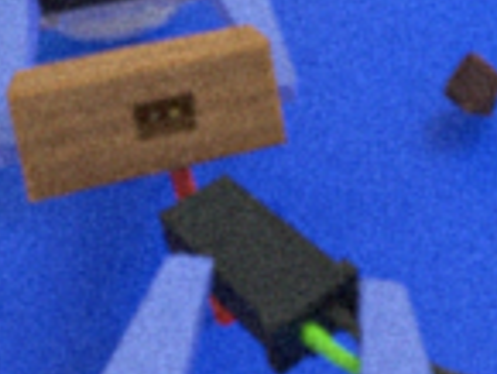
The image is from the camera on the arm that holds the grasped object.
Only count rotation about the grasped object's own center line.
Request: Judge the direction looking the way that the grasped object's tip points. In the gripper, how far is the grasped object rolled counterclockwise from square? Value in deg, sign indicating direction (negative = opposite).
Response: 16
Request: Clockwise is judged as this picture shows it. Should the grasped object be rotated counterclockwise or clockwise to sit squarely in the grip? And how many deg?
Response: clockwise, 16 degrees
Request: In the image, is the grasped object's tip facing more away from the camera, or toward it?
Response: away
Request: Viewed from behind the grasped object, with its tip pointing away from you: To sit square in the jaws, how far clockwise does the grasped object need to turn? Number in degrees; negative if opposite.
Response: 16
